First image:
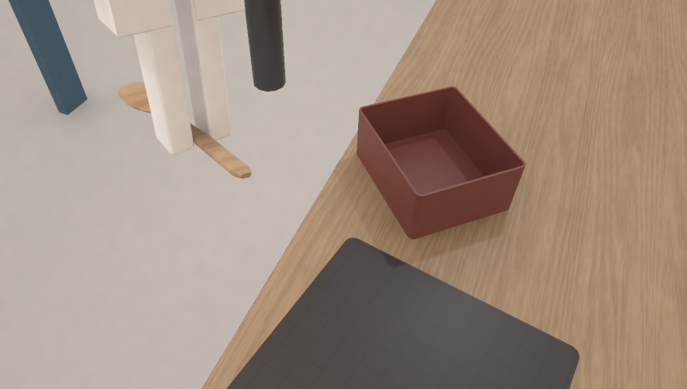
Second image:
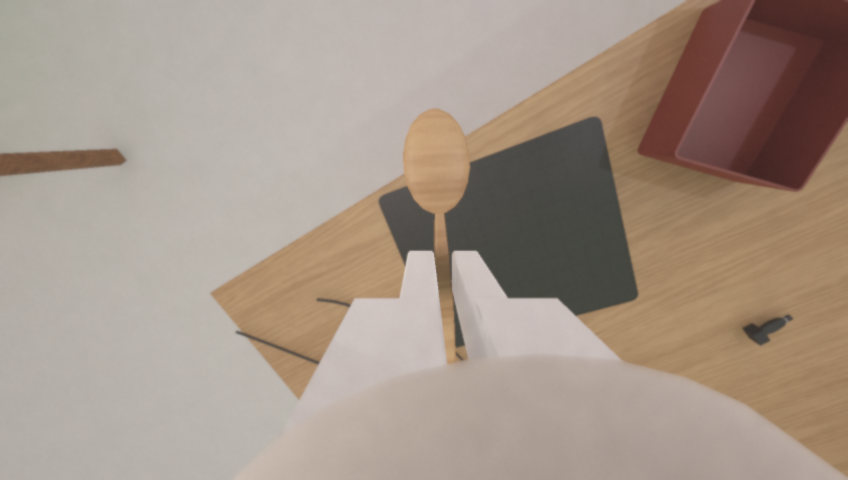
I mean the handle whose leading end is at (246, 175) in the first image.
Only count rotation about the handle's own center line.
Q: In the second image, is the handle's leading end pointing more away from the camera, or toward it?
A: away
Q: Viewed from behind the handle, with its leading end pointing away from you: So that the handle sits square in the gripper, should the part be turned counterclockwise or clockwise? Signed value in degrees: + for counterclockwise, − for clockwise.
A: -10
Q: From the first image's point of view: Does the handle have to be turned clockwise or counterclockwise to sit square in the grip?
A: counterclockwise
